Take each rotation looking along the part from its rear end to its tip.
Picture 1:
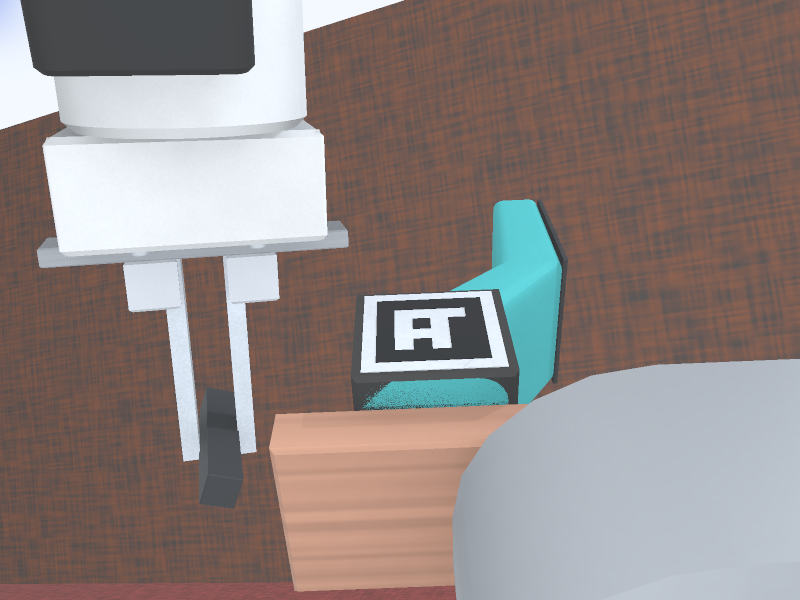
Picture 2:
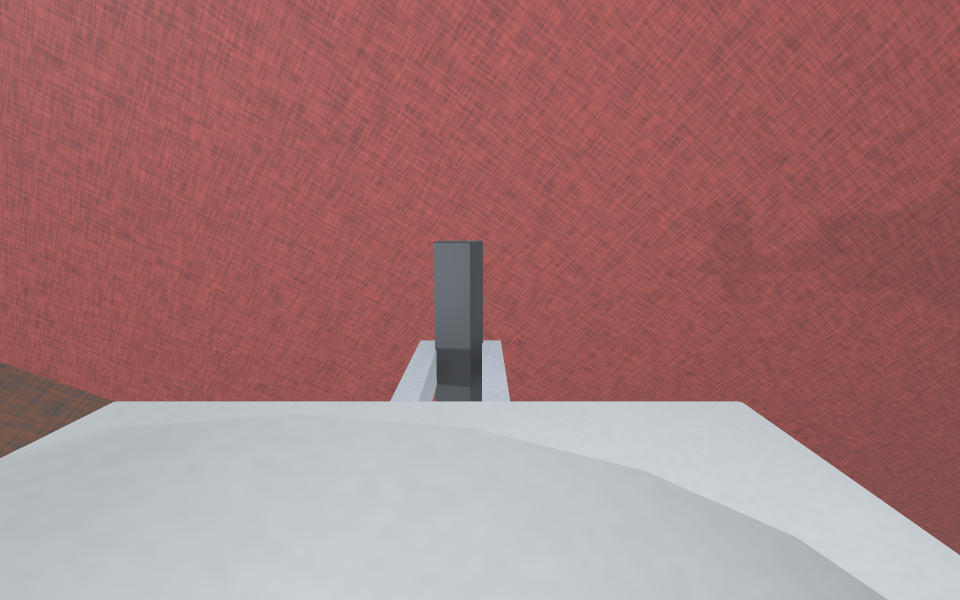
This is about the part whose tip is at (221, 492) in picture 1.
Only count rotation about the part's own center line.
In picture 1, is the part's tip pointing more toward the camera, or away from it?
toward
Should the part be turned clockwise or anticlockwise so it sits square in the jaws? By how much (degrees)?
19.1° clockwise
